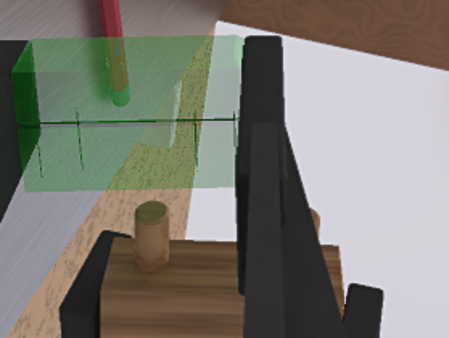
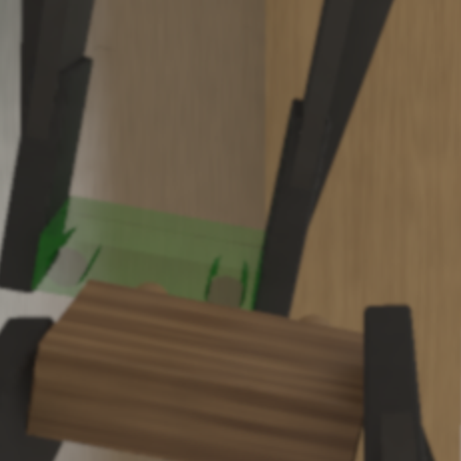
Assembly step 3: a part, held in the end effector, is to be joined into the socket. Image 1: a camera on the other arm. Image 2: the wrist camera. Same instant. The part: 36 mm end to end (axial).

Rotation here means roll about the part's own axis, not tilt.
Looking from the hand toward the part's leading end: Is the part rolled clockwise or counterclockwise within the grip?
clockwise

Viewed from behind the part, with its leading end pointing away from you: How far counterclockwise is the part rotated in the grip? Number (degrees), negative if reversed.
-14

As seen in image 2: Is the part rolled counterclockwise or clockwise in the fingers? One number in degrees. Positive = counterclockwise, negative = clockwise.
-14

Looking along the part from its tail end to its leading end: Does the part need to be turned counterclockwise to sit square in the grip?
yes

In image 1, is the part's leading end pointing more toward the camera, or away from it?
toward
